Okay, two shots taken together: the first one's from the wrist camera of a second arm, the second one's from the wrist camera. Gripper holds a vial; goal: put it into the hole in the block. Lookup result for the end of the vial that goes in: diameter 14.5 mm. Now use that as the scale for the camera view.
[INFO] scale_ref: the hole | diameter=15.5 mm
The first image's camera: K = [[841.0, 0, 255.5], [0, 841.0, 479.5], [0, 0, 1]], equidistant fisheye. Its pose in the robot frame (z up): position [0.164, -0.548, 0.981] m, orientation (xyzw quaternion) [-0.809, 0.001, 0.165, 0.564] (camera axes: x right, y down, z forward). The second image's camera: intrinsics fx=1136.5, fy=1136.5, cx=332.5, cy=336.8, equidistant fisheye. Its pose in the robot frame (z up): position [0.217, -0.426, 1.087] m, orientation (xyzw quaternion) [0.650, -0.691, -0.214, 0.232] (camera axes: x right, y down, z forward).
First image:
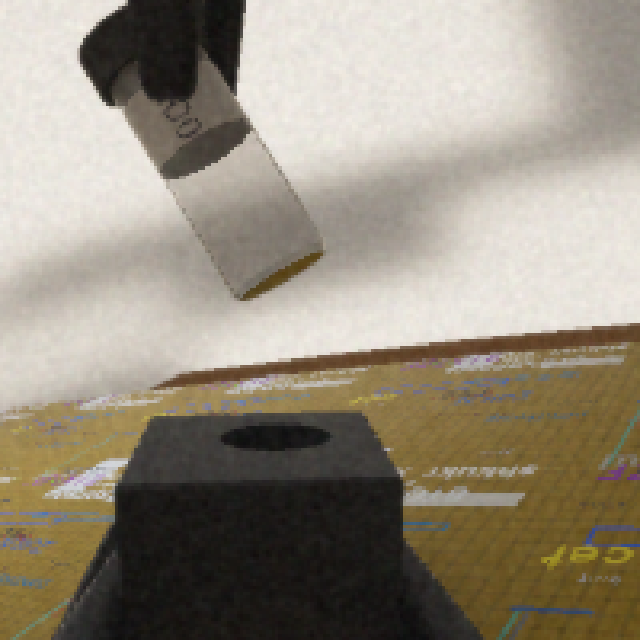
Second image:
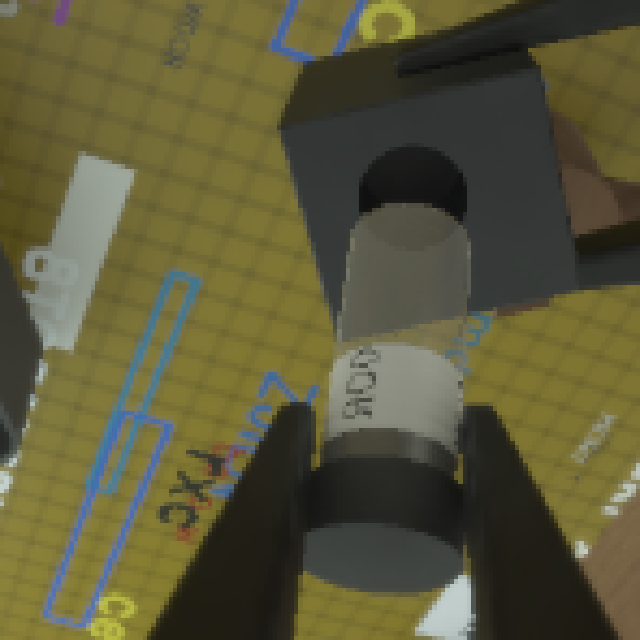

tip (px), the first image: [283, 276]
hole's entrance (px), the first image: [275, 436]
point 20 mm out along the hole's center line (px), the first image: [271, 292]
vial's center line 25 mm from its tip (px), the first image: [191, 126]
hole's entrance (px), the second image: [413, 198]
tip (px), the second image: [411, 238]
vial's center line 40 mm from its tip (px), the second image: [380, 538]
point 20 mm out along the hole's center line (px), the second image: [416, 244]
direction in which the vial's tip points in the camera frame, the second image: [0.12, -0.81, 0.57]
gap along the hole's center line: 22.1 mm
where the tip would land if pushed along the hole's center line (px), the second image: [408, 187]
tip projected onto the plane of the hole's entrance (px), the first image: [287, 435]

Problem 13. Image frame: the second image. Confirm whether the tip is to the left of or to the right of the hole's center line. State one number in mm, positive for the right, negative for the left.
-0.5

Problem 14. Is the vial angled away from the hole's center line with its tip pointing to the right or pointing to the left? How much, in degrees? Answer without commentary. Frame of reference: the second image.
right, 7°

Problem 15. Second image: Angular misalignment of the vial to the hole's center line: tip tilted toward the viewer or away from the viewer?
toward

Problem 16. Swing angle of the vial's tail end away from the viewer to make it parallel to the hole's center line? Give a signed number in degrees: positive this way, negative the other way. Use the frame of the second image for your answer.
-31

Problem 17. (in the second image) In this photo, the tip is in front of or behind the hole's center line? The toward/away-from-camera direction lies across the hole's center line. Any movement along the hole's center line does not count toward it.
in front

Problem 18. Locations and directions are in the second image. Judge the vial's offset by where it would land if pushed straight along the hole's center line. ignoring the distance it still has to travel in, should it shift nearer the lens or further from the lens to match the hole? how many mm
further from the lens, 1.6 mm

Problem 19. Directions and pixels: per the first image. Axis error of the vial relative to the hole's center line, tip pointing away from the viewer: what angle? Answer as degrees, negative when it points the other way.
-12

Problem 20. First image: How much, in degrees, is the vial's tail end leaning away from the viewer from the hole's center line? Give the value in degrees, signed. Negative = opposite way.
+12
